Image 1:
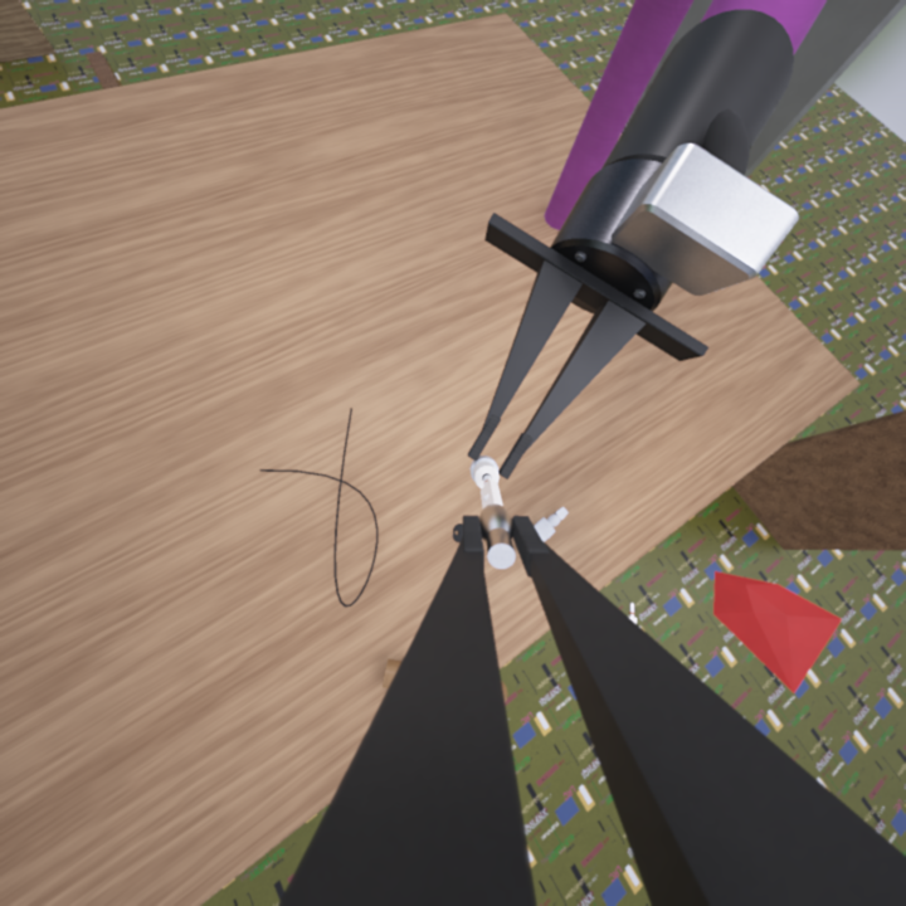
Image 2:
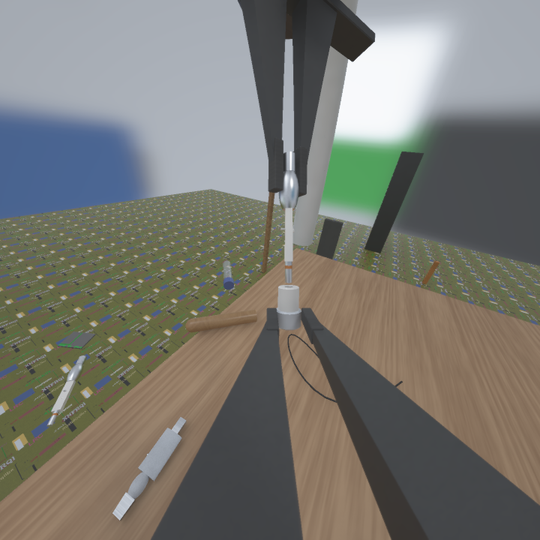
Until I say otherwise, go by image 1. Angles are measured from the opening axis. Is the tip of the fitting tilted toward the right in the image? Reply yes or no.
yes

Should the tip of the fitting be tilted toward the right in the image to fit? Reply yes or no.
no

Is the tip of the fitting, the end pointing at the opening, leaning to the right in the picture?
Yes

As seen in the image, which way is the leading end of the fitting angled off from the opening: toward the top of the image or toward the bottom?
top

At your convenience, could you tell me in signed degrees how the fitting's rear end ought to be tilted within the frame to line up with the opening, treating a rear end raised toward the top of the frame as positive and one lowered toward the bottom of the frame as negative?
+3°

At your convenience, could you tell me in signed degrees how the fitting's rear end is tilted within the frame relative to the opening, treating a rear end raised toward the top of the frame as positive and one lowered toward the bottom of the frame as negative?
-3°
